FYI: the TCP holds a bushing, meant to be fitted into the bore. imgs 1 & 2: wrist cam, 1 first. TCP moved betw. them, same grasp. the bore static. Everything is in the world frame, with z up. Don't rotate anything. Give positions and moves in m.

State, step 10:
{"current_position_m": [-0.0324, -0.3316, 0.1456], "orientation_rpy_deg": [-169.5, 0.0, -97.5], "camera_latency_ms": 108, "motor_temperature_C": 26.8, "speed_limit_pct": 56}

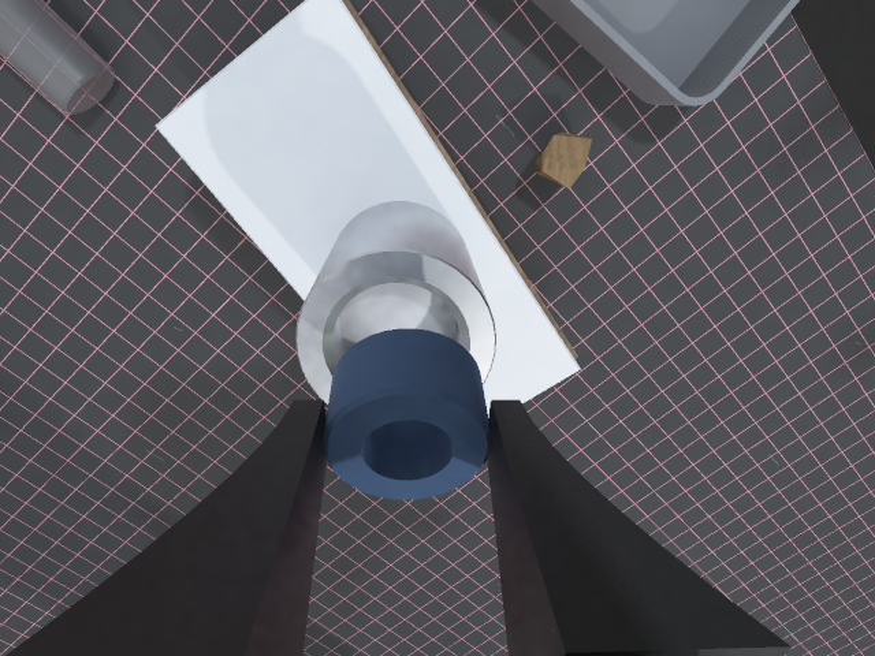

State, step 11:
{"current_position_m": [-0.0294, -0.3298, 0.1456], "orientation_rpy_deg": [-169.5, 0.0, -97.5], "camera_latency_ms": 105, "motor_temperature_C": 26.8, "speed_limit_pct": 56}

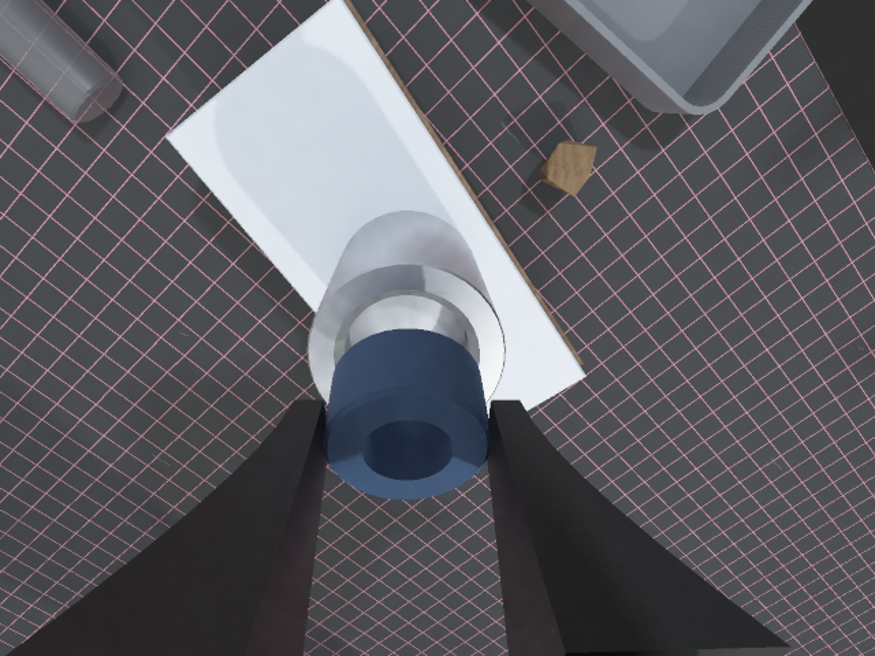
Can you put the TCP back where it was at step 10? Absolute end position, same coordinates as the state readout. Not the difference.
[-0.0324, -0.3316, 0.1456]

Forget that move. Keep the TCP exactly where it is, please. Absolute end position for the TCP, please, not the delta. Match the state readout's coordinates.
[-0.0294, -0.3298, 0.1456]

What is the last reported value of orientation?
[-169.5, 0.0, -97.5]
